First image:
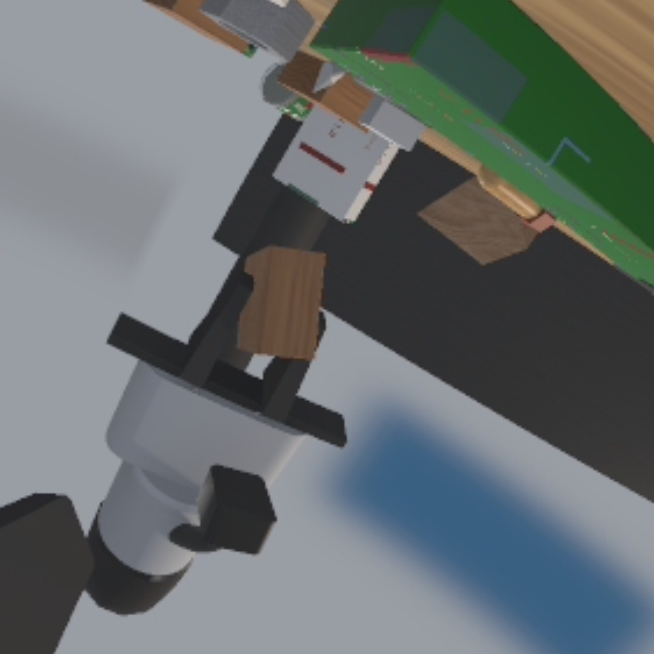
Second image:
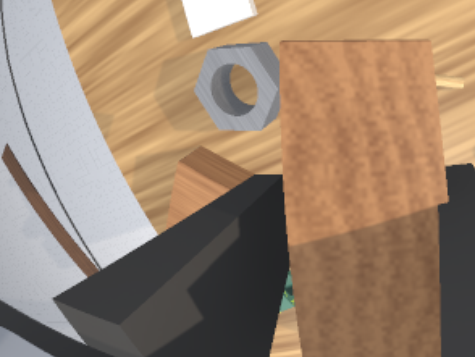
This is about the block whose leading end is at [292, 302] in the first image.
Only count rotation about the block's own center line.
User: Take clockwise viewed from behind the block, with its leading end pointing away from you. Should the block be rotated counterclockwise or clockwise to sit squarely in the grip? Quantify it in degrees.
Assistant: 19° counterclockwise
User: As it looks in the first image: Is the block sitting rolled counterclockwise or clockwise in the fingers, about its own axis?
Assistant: Counterclockwise
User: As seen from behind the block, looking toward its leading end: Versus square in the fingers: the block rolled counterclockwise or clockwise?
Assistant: Clockwise
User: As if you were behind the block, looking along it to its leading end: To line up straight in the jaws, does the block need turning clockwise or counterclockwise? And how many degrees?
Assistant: 19° counterclockwise
